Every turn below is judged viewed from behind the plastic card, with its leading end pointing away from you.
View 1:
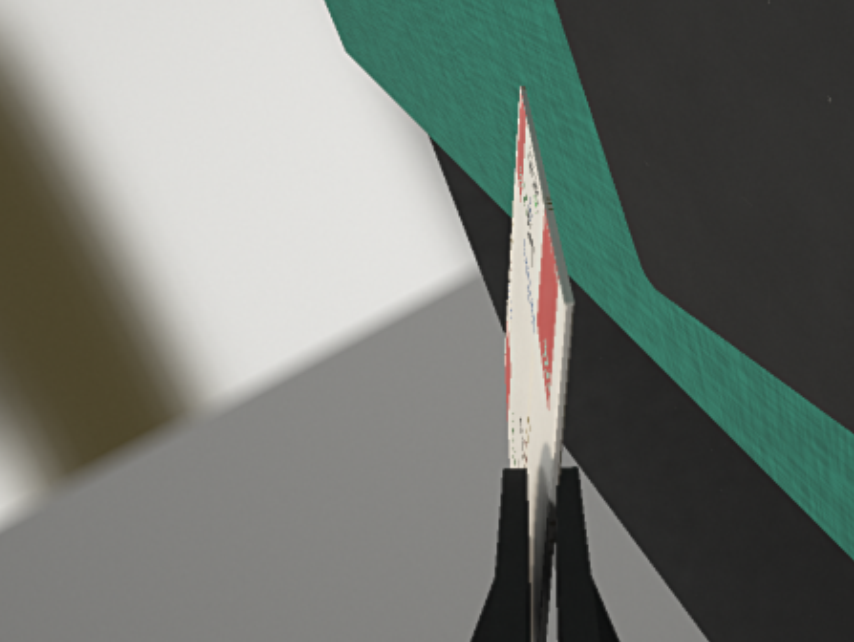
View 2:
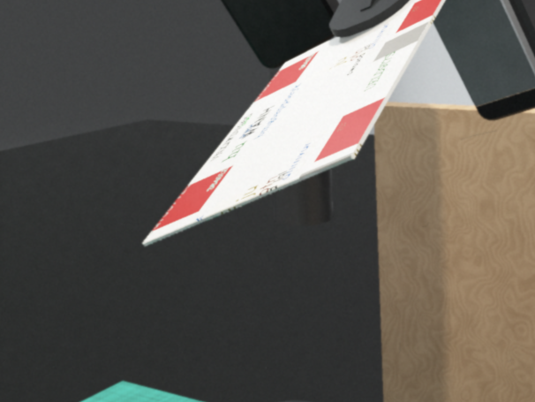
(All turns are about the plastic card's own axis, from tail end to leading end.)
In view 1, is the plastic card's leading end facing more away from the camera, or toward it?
Away
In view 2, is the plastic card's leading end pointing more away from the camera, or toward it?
Toward
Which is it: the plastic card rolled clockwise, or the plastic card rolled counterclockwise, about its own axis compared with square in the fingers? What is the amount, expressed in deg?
5 degrees clockwise
